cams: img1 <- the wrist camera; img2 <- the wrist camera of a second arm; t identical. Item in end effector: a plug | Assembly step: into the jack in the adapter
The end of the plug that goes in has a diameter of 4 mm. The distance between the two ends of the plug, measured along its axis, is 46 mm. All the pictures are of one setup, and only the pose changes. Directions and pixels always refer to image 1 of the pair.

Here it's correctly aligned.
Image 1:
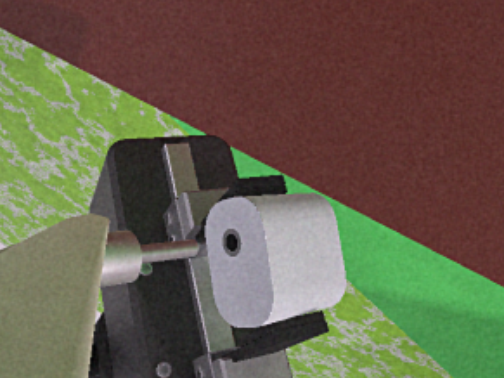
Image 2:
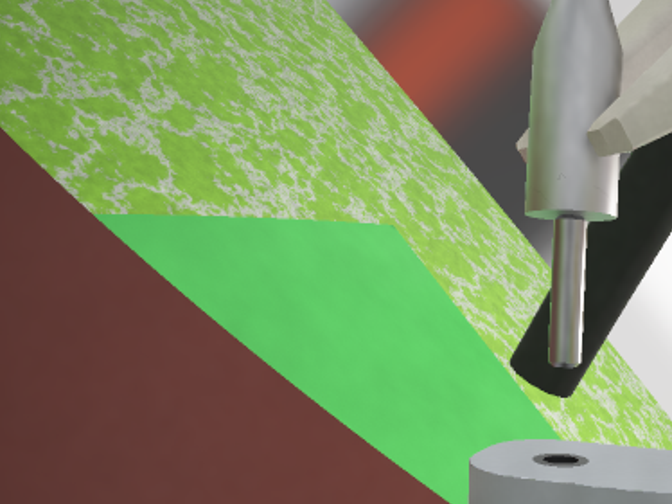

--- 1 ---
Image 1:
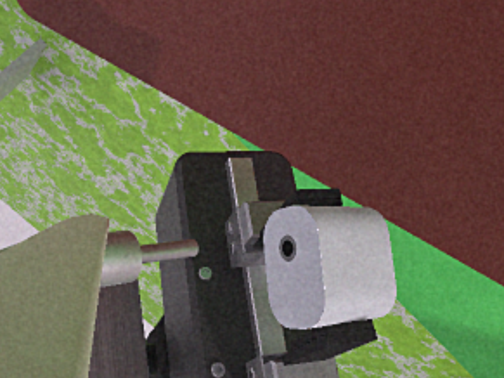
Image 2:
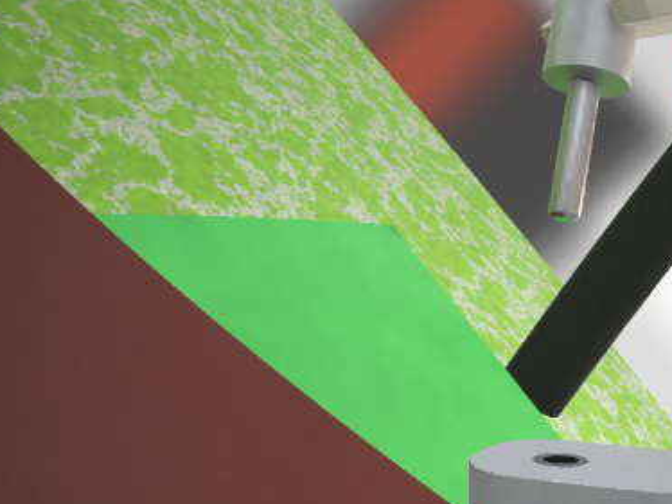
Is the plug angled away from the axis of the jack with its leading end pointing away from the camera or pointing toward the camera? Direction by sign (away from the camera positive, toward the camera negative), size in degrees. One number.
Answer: 6
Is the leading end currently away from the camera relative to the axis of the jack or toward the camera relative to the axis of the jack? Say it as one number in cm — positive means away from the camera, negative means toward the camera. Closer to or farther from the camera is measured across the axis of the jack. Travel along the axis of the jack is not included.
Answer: 0.0
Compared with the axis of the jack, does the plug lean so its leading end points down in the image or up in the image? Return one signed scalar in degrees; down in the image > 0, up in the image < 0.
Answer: -4
